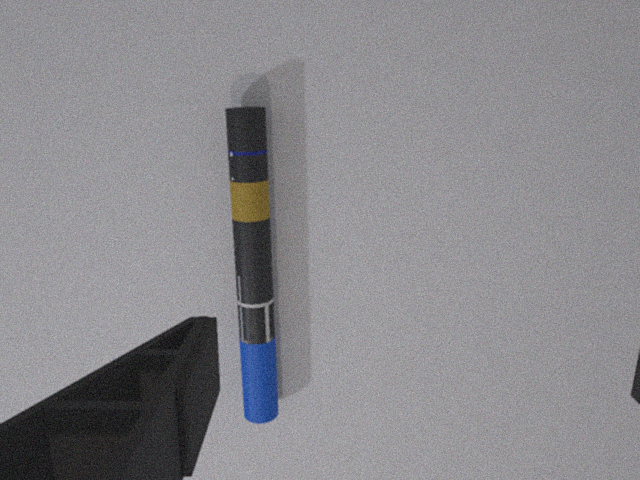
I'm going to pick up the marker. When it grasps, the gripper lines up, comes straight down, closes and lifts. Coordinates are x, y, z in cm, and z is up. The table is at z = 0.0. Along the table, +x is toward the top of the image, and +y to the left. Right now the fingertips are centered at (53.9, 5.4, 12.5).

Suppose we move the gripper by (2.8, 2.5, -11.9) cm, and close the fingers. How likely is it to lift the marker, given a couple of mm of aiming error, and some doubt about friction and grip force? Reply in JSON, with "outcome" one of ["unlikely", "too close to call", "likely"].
{"outcome": "likely"}

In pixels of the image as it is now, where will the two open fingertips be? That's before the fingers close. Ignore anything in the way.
(208, 151) and (430, 153)
